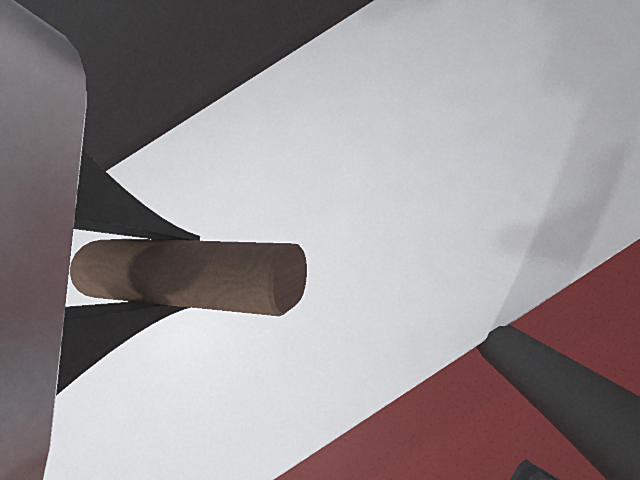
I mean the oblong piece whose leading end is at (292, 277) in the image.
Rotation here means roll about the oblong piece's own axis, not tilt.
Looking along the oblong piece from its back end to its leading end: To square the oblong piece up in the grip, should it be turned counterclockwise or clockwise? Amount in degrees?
Counterclockwise, 10°
